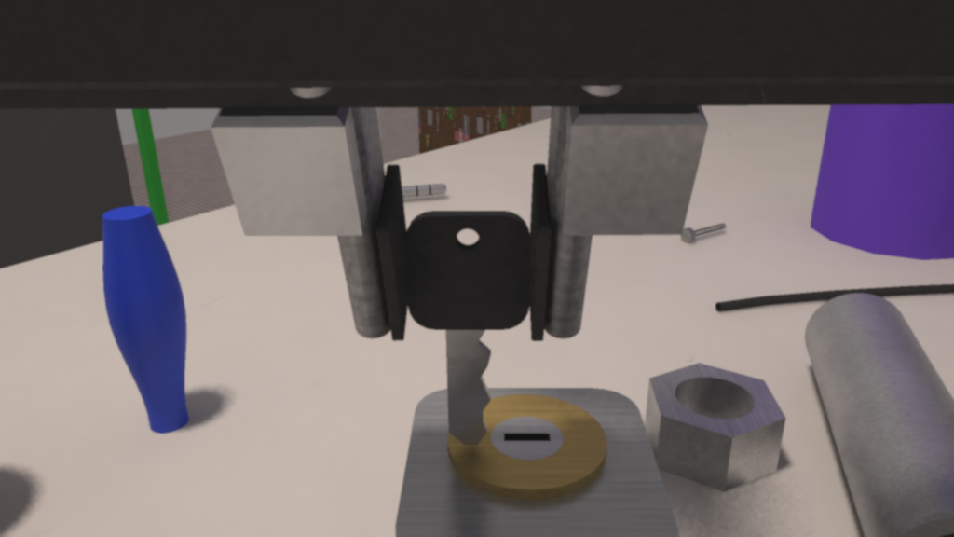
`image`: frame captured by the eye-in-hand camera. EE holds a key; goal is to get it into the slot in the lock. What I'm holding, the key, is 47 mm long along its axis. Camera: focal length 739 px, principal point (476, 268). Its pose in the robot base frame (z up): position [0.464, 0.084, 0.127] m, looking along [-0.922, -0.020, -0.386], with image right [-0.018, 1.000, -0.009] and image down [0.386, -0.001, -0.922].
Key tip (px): (470, 442)
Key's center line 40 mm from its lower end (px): (468, 252)
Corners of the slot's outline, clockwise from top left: (503, 433), (549, 433), (550, 441), (503, 441)
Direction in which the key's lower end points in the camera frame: [0.01, 0.92, 0.39]
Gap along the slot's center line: 1 mm
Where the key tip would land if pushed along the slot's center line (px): (470, 446)

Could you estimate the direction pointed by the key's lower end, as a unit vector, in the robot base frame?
[0.00, 0.00, -1.00]

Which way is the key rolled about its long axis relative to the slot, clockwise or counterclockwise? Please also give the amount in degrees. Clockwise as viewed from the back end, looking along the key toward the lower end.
0 degrees

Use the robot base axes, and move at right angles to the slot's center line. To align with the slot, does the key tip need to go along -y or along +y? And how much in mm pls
+y, 11 mm

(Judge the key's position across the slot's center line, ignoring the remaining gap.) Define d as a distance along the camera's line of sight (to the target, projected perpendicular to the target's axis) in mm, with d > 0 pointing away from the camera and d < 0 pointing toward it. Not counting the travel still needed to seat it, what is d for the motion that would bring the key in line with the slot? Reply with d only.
3

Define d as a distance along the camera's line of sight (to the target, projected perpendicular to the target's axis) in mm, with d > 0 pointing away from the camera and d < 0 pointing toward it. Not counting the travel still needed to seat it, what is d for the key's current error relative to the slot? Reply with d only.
-3

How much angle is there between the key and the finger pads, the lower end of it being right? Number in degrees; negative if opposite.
0

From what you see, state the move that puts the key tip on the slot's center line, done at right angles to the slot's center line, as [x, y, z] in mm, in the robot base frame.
[-3.2, 11.1, 0.0]

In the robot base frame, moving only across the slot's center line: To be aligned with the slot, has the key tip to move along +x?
No
